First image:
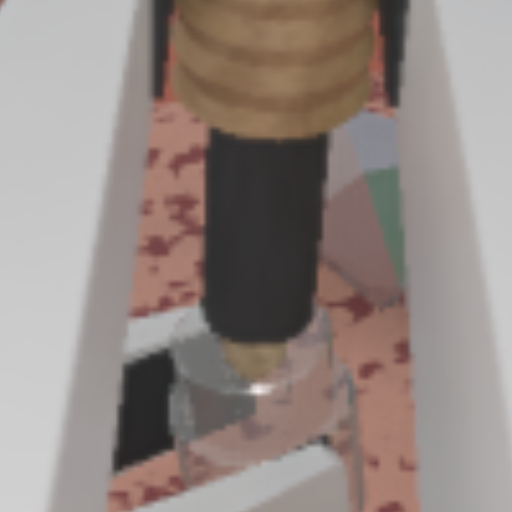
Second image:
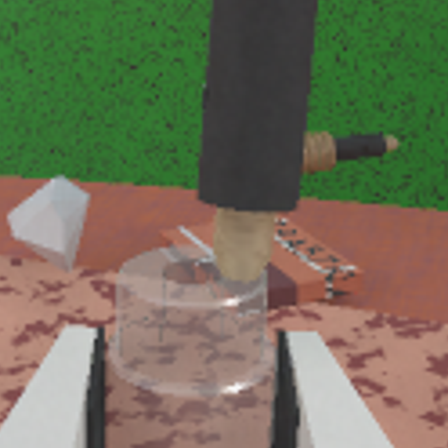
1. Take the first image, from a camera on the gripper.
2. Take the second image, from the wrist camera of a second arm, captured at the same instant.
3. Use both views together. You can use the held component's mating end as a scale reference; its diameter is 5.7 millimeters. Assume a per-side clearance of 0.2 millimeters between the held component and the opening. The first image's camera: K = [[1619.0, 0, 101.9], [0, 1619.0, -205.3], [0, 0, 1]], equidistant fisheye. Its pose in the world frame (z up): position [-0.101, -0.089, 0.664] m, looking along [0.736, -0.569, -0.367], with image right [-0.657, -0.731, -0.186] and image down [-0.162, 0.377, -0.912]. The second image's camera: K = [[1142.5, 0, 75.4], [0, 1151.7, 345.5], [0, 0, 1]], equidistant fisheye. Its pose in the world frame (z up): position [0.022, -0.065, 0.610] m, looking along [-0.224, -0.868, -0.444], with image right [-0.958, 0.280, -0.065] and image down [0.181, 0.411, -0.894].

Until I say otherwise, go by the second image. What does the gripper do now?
Tilt the held component's back end 3° left and 9° towards the camera, pivoting on its leading end. Shift the held component 4.5 mm left and 1.5 mm away from the camera. Then slide it straight in.
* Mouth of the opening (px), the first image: [250, 333]
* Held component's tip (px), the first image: [253, 366]
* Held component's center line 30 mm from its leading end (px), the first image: [270, 92]
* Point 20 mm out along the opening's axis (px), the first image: [221, 163]
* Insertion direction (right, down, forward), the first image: [0.17, 0.90, 0.41]
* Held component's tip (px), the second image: [239, 276]
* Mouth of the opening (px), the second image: [193, 272]
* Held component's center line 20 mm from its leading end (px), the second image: [259, 66]
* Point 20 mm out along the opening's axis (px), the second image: [197, 69]
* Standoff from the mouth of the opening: 0.4 mm
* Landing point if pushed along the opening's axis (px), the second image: [239, 280]
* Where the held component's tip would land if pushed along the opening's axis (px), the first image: [254, 370]
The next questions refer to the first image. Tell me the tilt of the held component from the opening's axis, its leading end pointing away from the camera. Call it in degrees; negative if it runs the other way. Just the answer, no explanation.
1
